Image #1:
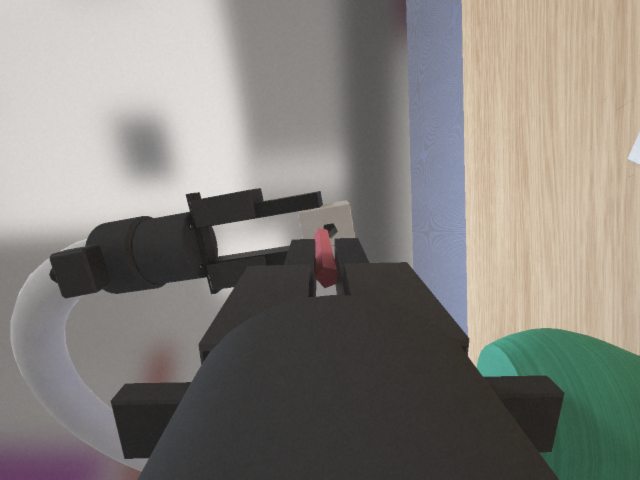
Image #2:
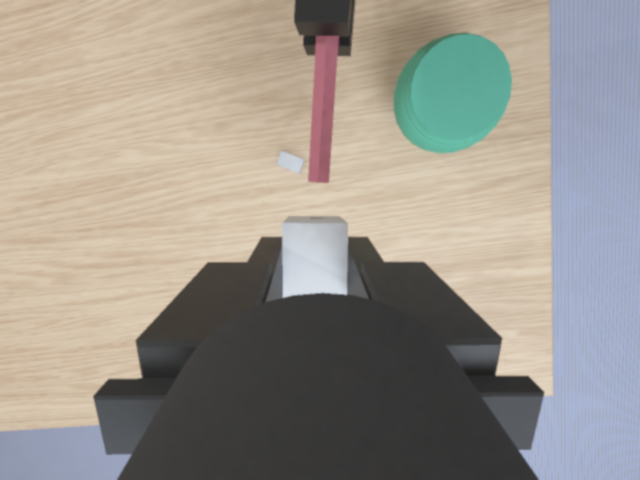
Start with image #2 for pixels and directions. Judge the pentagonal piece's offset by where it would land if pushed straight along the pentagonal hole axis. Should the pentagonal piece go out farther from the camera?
Yes
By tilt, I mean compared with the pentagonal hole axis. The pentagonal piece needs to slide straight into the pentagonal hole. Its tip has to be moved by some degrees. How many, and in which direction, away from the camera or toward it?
2 degrees, away from the camera.
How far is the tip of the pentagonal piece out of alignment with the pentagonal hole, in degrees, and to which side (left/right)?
3 degrees, left
